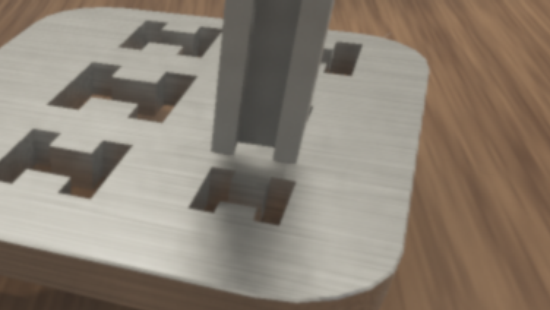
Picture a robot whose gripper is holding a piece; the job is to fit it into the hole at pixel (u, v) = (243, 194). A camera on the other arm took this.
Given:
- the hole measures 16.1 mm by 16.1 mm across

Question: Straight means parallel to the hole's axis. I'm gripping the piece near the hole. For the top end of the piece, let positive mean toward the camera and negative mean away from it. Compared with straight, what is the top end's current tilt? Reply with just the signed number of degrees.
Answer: 9

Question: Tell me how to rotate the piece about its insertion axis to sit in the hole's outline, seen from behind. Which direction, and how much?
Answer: Clockwise, 3 degrees

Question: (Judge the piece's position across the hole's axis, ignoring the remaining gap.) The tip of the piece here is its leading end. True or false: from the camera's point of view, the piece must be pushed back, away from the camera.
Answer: False

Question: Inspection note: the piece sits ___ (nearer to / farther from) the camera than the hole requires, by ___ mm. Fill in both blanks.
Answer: Farther from, 14.9 mm

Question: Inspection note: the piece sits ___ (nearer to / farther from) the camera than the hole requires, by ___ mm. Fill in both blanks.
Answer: Farther from, 14.9 mm

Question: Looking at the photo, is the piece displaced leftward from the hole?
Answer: No

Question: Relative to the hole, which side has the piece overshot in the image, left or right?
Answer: Right

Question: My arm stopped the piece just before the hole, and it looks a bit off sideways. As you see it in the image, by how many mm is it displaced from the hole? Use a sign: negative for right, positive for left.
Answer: -1.2 mm
